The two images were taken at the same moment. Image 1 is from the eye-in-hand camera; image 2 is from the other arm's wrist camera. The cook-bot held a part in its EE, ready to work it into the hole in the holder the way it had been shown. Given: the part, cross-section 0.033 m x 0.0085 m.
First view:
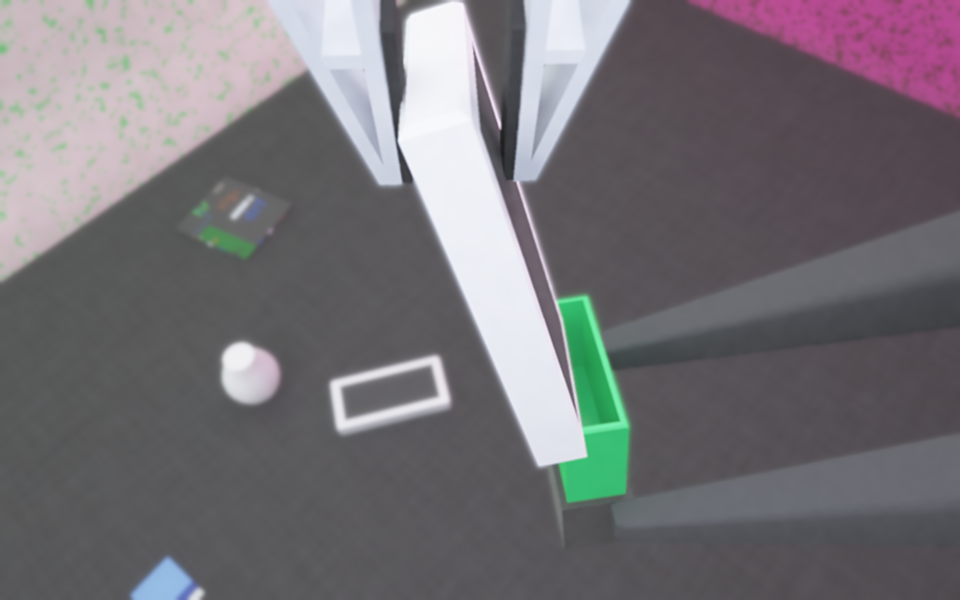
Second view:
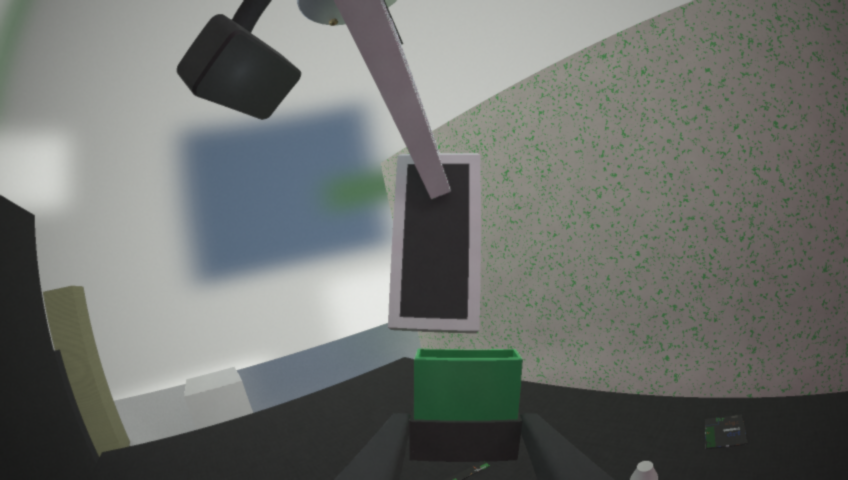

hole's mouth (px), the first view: (577, 359)
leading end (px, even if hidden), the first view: (552, 390)
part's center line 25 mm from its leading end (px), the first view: (519, 299)
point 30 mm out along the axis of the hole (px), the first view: (574, 247)
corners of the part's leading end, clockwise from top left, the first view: (528, 336), (559, 328), (581, 456), (545, 463)
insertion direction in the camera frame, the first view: [0.11, 0.72, 0.69]
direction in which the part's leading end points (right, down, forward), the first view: [0.29, 0.69, 0.66]
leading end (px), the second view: (433, 331)
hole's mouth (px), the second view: (468, 353)
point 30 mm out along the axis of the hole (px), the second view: (470, 269)
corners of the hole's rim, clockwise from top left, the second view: (420, 349), (513, 349), (518, 357), (418, 357)
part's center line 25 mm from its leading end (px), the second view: (436, 264)
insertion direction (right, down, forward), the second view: [-0.01, 1.00, -0.02]
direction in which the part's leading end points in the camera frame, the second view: [-0.04, 0.98, -0.20]
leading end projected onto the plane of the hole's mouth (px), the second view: (433, 347)
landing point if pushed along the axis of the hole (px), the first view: (554, 411)
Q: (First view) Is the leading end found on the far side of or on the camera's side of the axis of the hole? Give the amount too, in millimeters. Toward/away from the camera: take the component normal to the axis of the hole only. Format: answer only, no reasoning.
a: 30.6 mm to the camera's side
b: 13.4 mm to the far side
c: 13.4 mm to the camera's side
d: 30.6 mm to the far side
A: c
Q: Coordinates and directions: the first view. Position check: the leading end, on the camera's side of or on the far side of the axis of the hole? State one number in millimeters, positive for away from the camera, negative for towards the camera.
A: -13.4
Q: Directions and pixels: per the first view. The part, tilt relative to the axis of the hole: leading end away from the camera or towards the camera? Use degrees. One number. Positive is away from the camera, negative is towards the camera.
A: 0.9
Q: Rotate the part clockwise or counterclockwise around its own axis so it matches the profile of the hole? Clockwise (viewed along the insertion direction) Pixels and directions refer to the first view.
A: counterclockwise
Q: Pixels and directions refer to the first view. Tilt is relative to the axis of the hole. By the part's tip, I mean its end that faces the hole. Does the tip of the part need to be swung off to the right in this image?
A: No.
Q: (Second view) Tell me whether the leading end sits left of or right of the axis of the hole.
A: left
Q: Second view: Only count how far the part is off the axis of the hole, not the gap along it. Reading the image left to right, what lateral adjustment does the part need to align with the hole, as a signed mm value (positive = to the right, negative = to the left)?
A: +12.5 mm
